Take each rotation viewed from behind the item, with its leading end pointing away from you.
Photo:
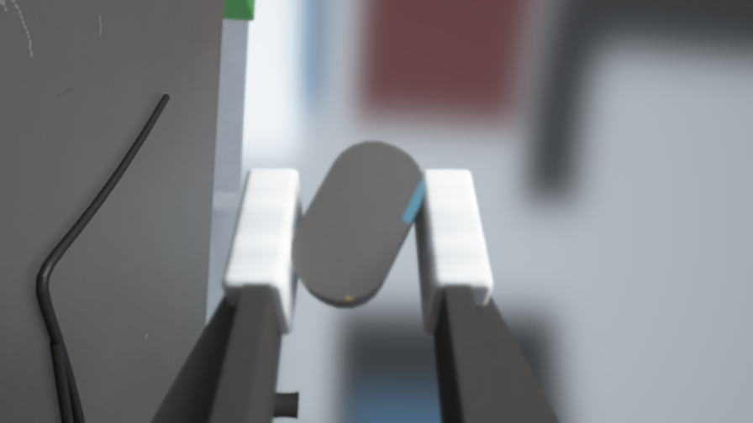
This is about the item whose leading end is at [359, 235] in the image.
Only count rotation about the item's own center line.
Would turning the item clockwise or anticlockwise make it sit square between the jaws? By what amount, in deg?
26° anticlockwise

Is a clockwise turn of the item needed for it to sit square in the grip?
no
